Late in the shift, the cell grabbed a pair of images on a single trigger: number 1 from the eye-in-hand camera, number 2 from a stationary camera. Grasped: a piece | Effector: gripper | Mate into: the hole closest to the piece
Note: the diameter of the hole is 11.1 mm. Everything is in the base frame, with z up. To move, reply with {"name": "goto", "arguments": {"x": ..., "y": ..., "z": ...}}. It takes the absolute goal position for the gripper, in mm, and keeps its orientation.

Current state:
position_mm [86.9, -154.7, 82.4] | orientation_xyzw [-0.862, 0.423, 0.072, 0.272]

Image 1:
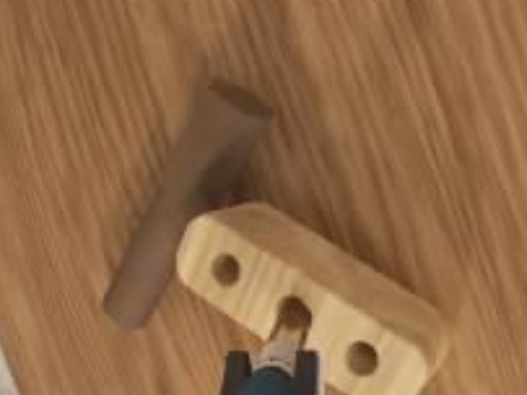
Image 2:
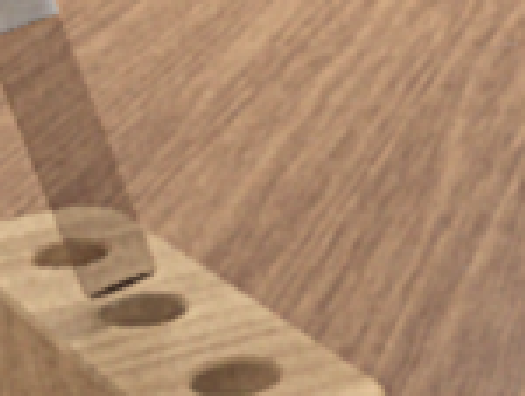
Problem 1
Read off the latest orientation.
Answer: [-0.862, 0.423, 0.072, 0.272]

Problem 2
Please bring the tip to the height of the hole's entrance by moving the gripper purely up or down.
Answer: {"name": "goto", "arguments": {"x": 86.9, "y": -154.7, "z": 79.5}}
